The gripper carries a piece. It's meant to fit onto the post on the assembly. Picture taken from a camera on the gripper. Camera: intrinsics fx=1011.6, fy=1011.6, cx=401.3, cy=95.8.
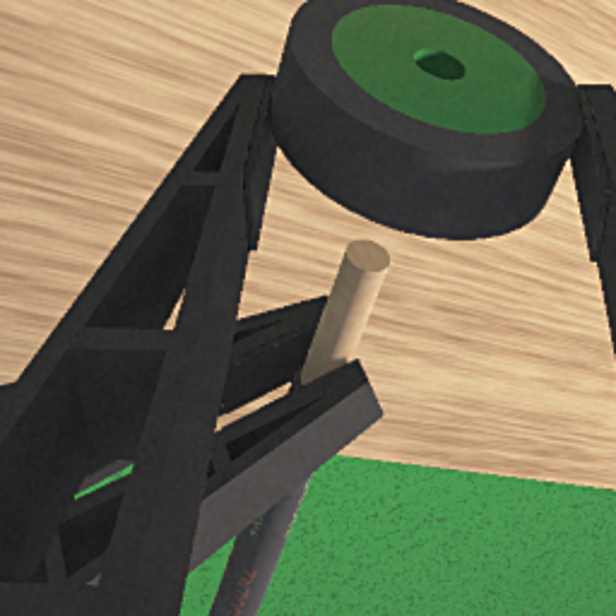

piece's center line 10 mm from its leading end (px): (429, 92)
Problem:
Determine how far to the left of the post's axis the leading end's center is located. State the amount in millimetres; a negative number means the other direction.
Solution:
0.0
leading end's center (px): (411, 141)
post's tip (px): (368, 255)
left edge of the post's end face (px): (346, 246)
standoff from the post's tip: 25.9 mm
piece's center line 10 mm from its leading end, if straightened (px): (429, 92)
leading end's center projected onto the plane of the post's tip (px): (368, 254)
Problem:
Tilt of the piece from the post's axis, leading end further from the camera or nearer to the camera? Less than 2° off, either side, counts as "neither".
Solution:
neither
